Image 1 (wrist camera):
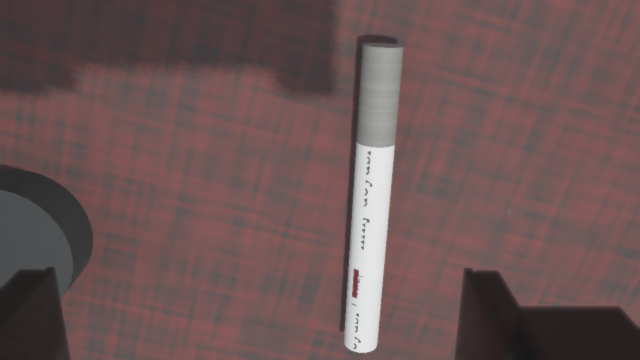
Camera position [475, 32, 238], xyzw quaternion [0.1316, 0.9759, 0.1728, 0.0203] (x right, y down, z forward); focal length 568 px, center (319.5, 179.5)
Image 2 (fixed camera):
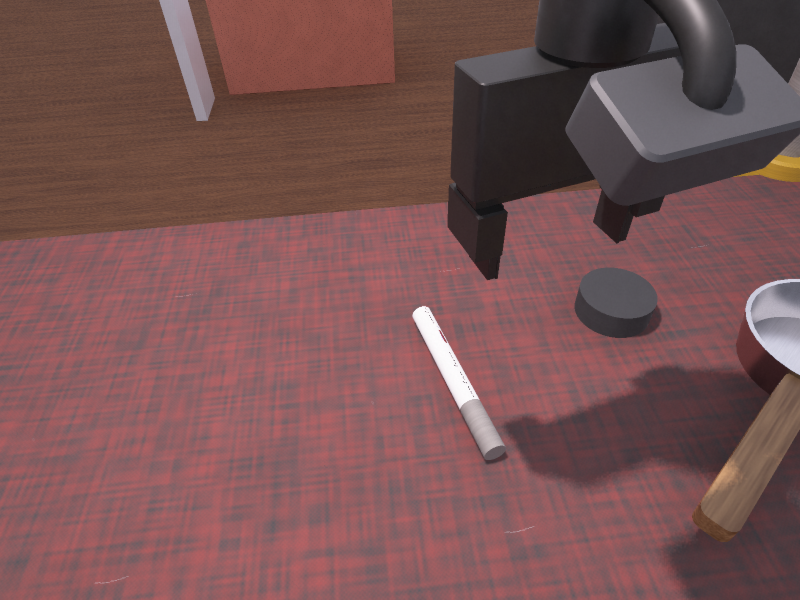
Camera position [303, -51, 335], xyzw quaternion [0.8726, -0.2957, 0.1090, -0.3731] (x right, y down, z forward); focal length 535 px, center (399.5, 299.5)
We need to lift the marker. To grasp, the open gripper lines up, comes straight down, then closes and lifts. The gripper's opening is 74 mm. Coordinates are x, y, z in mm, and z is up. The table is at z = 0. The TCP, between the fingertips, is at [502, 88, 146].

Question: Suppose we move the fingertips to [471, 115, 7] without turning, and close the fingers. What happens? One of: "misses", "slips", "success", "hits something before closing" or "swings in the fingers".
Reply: success
